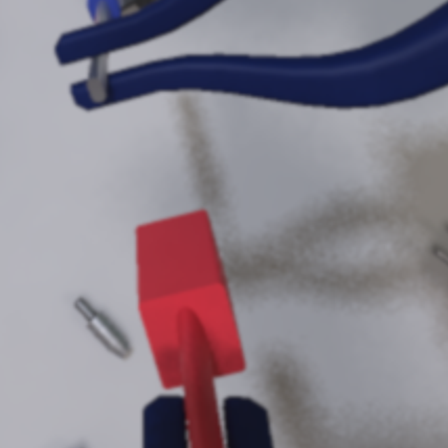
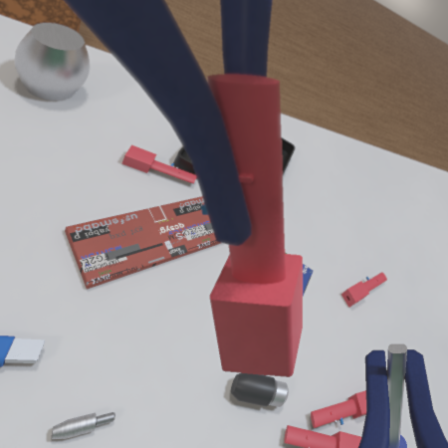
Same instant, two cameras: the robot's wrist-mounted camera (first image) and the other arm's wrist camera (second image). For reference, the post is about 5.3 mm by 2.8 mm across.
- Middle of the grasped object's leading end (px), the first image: (181, 254)
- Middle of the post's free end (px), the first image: (96, 90)
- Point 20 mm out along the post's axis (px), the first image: (91, 139)
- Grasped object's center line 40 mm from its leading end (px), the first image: (202, 406)
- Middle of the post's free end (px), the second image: (397, 348)
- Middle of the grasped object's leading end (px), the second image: (264, 346)
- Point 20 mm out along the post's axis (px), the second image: (401, 296)
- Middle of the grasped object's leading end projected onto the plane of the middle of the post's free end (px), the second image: (268, 370)
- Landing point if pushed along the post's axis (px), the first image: (178, 226)

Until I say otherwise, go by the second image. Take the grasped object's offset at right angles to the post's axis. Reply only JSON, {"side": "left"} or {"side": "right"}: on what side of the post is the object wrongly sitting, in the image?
{"side": "left"}

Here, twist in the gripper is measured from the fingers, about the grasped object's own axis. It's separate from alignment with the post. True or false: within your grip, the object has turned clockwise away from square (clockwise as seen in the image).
False

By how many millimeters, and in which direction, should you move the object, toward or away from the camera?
2.7 mm away from the camera

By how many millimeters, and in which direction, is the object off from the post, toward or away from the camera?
2.7 mm toward the camera

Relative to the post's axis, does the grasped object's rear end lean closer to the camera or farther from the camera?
Closer

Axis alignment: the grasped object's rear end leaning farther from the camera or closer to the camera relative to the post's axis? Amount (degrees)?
Closer, 2°

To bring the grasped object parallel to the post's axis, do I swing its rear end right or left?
Left

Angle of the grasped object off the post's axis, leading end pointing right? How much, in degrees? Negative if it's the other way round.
-4
